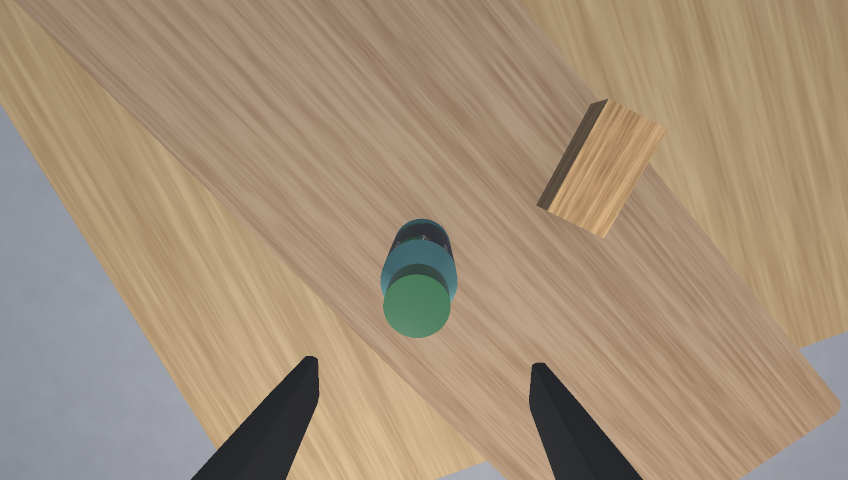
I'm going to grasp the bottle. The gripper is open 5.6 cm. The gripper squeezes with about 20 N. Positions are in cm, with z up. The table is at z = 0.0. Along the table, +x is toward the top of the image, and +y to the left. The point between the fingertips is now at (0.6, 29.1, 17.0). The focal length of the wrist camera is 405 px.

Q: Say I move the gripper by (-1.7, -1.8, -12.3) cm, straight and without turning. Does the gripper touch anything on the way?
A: Yes
